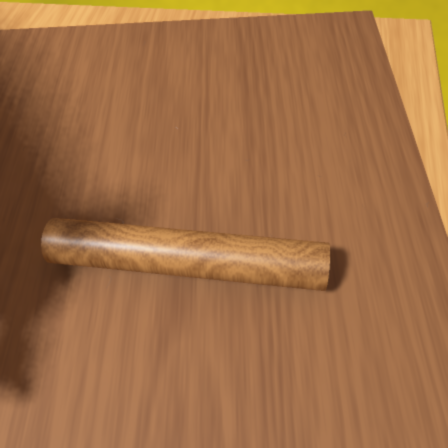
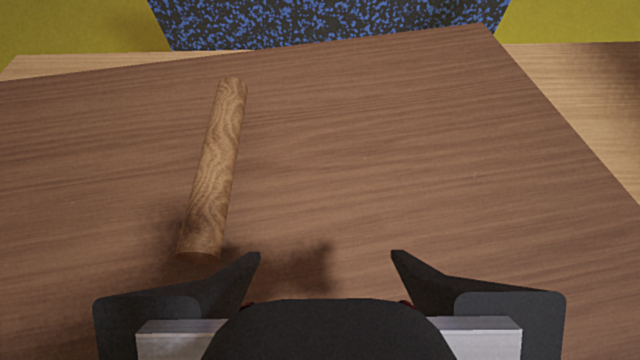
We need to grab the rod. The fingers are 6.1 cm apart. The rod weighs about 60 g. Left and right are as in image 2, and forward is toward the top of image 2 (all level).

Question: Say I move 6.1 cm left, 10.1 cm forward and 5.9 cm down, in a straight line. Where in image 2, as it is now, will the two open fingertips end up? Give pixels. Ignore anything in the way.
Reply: (215, 158) and (288, 157)

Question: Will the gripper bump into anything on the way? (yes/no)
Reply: yes
